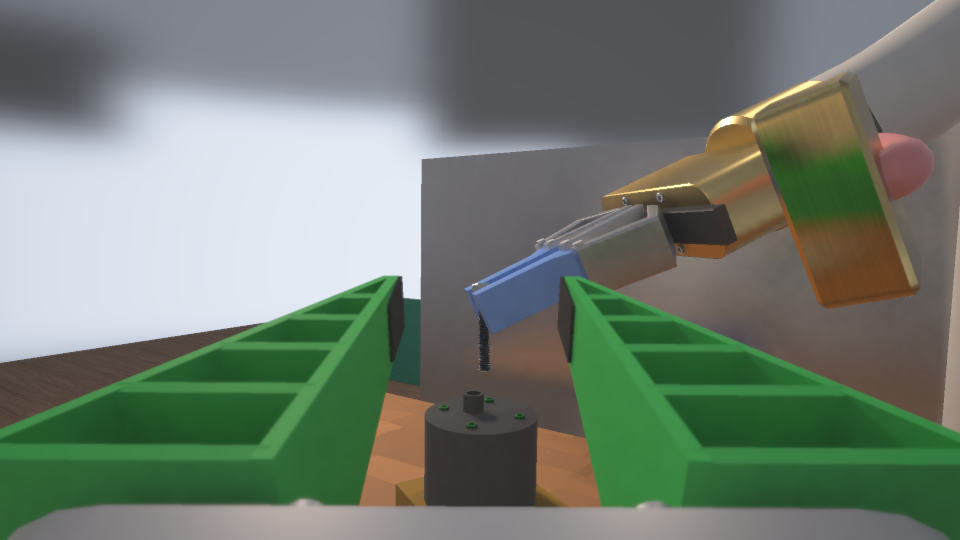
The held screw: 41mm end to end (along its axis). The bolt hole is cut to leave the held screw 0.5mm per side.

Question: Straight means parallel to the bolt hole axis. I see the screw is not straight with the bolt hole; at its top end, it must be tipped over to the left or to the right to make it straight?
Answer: It must be tipped to the right.
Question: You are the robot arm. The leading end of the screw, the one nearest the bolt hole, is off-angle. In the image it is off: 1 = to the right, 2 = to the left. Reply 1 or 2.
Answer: 1
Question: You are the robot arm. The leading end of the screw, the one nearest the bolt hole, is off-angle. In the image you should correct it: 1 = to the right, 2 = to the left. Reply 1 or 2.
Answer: 2
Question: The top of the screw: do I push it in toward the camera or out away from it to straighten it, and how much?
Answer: In toward the camera, 11 degrees
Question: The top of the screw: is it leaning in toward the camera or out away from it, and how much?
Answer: Out away from the camera, 11 degrees
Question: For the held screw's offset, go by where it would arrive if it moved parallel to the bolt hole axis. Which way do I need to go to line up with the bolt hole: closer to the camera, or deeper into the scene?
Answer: Deeper into the scene.
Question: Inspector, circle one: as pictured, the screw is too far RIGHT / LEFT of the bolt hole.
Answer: Right
